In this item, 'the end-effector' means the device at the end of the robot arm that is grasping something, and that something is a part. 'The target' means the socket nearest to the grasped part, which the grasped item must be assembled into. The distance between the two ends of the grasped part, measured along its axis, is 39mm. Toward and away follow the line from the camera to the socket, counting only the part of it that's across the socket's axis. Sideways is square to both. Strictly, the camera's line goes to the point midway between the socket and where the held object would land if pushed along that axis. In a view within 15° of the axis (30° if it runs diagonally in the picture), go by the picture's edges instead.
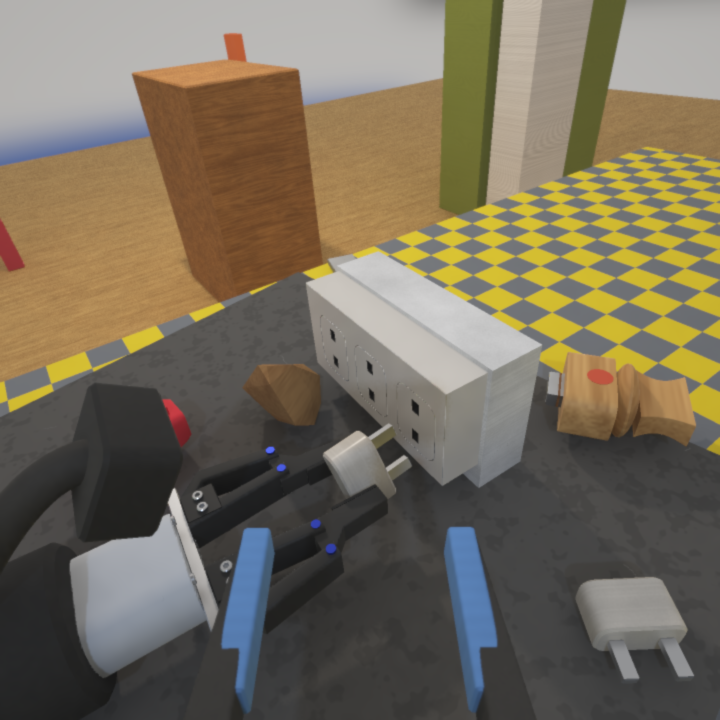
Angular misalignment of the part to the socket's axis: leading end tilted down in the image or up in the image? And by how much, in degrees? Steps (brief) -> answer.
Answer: Leading end at (400, 444)
30 mm back along its center line: (355, 476)
If it were straight, that would be at (354, 470)
The difference has a component of 6.0 px down in the image
At about 1.95 px/mm, that's 6.0 / 1.95 = 3.1 mm
Its back end leans asin(3.1 / 30) = 6° that way, so its leading end points up in the image
=> 6° up

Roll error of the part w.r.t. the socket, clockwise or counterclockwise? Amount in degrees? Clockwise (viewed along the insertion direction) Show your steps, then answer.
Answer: Across its leading end, its midline runs from (391, 424) to (410, 464)
Matched to the socket, that would run from (396, 428) to (405, 459)
So it's rolled about 22° counterclockwise
=> 22° counterclockwise

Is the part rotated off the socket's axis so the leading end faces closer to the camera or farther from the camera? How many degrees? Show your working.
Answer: If it were straight, the part would be seen about 67° from end-on
It's seen about 75° from end-on
Its back end leans 75 - 67 = 8° farther from the camera, so its leading end points closer to the camera
=> 8° closer

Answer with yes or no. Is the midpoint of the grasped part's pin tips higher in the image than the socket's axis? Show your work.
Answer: Leading end at (400, 444), socket at (415, 422)
Gap along the axis ≈ 14.3 mm
Pushed straight in, it lands at (421, 433)
Its miss has a component of 13.0 px down in the image
Scale that way ≈ 1.82 px/mm
Offset = 13.0 / 1.82 = 7.1 mm
=> No

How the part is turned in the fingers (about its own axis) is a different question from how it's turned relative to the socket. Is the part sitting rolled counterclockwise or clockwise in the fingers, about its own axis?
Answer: Counterclockwise

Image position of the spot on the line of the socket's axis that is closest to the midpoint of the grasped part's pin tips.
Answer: (394, 433)
